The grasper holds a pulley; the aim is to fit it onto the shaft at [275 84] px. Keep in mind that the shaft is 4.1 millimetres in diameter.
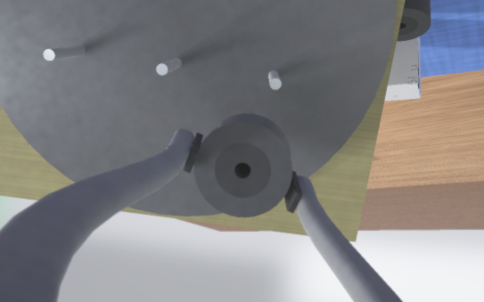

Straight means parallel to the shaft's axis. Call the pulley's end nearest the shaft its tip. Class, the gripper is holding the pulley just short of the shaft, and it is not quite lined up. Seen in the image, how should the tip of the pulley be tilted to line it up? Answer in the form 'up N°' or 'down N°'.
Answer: up 4°

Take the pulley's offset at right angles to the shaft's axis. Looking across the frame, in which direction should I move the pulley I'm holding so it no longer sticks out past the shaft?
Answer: To the right.

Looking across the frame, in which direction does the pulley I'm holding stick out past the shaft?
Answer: To the left.

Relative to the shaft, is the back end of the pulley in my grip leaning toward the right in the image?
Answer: No

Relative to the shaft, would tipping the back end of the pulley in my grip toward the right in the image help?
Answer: Yes

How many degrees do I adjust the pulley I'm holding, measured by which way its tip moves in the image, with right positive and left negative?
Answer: -2°

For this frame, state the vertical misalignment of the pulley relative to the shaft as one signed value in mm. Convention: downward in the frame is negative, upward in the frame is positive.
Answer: -26.5 mm

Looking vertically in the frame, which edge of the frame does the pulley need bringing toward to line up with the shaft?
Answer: The top edge

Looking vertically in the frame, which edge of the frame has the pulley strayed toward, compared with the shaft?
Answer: The bottom edge
